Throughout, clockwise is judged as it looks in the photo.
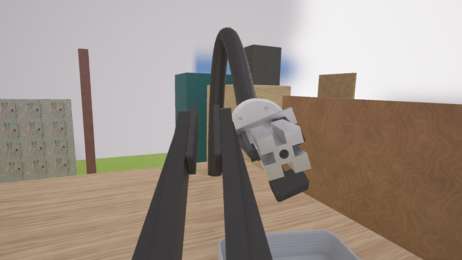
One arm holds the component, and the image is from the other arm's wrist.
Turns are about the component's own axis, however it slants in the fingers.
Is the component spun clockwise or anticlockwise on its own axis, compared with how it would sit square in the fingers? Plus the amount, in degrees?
clockwise, 5 degrees
